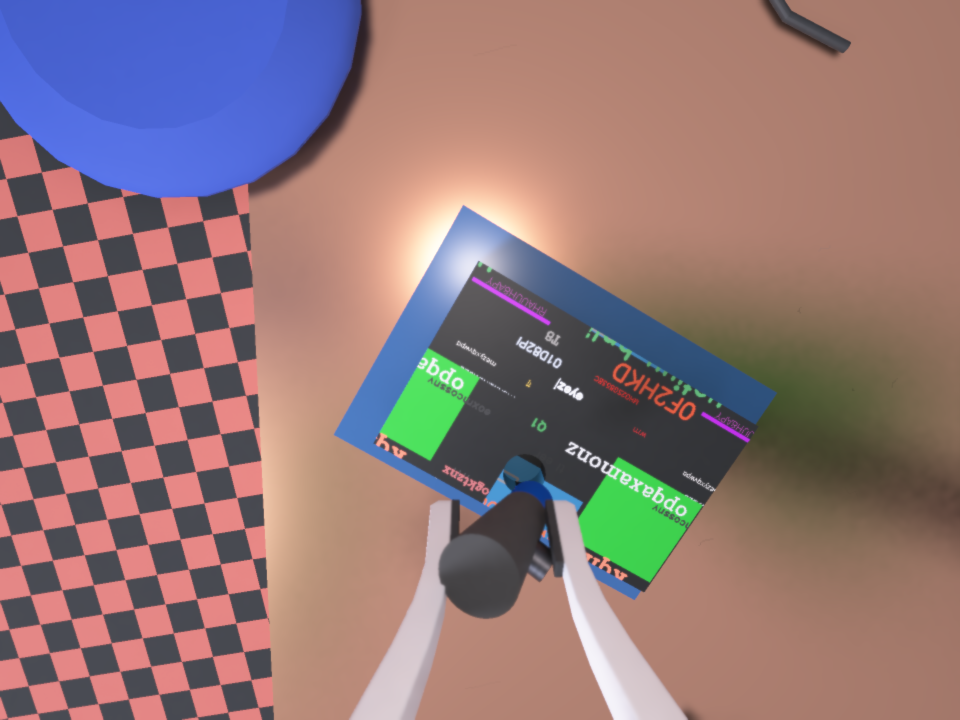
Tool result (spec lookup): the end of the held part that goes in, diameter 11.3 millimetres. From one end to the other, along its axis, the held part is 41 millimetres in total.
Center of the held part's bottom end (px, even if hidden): (532, 501)
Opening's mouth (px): (524, 474)
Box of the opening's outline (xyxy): [503, 454, 545, 494]
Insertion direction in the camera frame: [0.00, -0.16, 0.99]
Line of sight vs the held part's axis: 24°
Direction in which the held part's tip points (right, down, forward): [0.35, -0.08, 0.93]
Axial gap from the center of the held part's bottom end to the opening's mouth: 22.5 mm
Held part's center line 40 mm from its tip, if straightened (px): (555, 593)
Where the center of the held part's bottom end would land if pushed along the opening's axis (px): (524, 469)
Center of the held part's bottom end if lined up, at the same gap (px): (532, 507)

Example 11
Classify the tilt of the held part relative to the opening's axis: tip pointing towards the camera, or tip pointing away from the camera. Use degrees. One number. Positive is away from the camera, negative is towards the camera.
9

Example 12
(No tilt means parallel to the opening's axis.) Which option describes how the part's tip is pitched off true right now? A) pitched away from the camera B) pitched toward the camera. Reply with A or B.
A

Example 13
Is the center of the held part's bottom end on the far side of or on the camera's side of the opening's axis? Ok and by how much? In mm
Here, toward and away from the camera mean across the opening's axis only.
Camera's side, 1.6 mm

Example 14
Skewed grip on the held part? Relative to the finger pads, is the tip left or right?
Right

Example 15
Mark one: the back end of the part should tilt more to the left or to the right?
right

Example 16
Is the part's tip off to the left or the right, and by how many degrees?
The right, 19°
